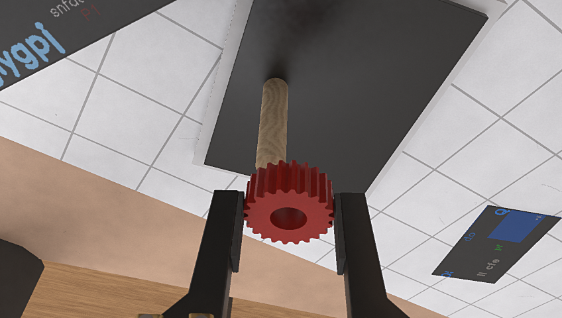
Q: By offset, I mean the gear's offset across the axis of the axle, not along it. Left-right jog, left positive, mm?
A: 7.8 mm
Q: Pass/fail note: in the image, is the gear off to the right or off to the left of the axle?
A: Off to the right
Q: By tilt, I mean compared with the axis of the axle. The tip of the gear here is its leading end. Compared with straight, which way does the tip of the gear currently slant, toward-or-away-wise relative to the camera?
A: Toward the camera
